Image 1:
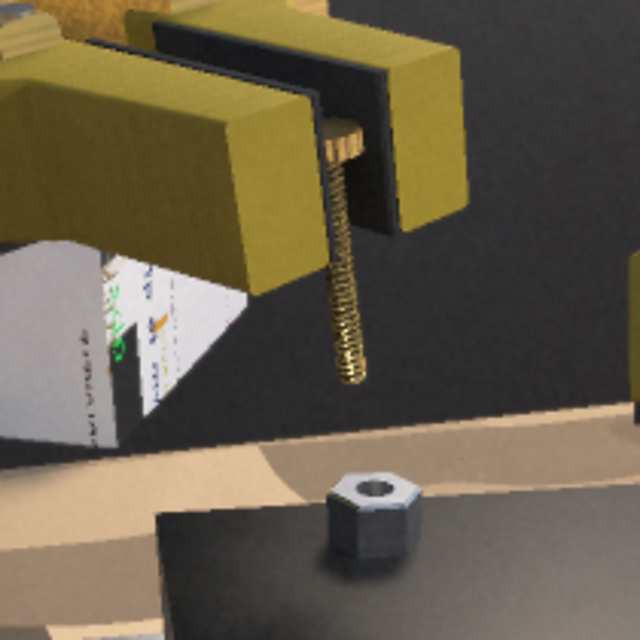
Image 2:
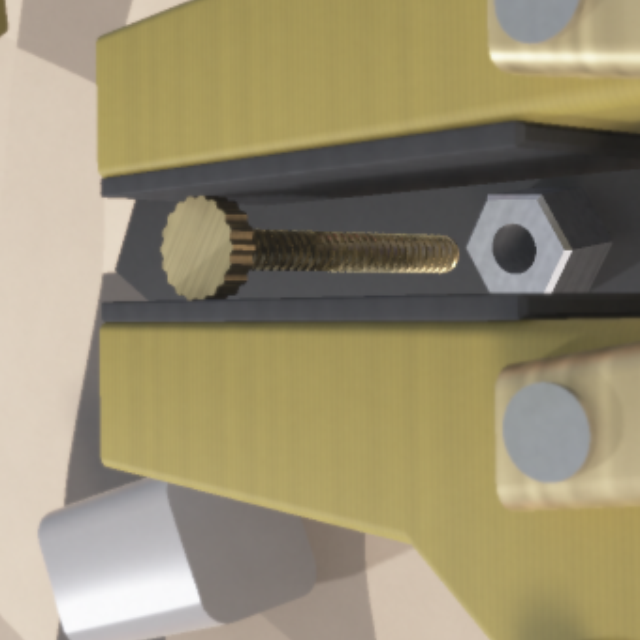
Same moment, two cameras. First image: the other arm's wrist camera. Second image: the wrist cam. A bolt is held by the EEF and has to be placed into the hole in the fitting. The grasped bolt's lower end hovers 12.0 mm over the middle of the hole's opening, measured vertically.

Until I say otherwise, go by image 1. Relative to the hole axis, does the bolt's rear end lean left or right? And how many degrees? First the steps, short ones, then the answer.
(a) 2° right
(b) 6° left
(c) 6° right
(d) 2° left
Leading end at [352, 378]
20 mm back along its center line: [330, 189]
If it were straight, that would be at [351, 183]
The difference has a component of 20.5 px left
At about 10.37 px/mm, that's 20.5 / 10.37 = 2.0 mm
Its rear end leans asin(2.0 / 20) = 6° that way, so its leading end points right
=> b
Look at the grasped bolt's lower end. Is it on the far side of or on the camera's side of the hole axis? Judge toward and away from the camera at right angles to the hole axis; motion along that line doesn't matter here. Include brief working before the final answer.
Image 1: leading end at [352, 378], hole at [374, 488]
Image 2: leading end at [444, 254], hole at [513, 248]
Let g be the gap along the axis, d the offset away from image 1's camera, and s the offset to the right in image 1
s ≈ -2.4 mm
In image 1 it looks 11.4 mm out along the axis: 0.91 g + 0.4 d = 11.4
In image 2 it looks -0.6 mm across the axis (down is positive): 0.78 d + 0.63 s = -0.6
Solving: g = 12.0 mm, d = 1.2 mm
=> far side
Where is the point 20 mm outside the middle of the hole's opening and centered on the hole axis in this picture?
[375, 307]
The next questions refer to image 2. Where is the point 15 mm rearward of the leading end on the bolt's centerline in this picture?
[307, 250]
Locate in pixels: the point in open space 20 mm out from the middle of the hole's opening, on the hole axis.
[351, 281]
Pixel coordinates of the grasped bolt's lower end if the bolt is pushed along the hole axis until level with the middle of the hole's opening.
[538, 236]
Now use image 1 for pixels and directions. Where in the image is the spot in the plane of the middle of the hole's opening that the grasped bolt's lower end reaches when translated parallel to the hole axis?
[352, 484]
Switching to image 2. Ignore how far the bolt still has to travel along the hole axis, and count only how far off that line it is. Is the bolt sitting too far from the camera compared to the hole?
No
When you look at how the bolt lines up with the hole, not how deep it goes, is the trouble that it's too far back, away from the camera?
No
